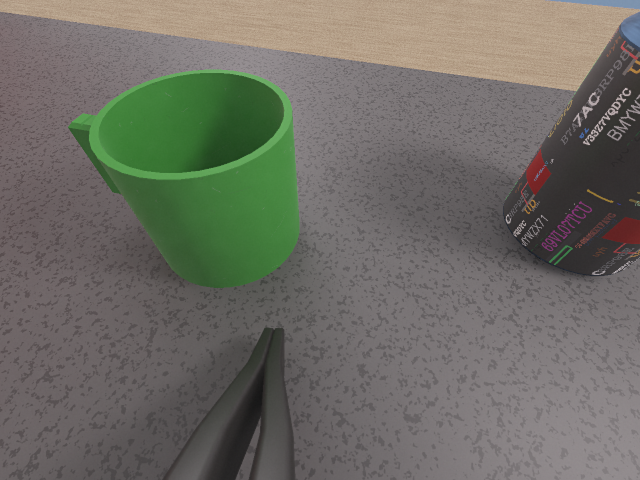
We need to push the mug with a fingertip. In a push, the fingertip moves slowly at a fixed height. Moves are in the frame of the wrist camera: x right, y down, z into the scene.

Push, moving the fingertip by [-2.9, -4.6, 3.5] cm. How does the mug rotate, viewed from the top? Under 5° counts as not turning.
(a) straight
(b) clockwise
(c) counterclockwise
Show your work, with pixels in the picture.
The push goes from [274, 348] to [231, 246].
In the picture, it goes mostly up.
The center of mass is at [210, 189]. Projected to the push's height, it's at [220, 217].
The push's line passes through the center of mass.
Pushing up, through the center of mass, slides it with almost no turn.
Answer: a

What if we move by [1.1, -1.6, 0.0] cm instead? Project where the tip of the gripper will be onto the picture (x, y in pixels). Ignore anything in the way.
[299, 313]

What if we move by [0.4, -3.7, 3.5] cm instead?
[290, 262]
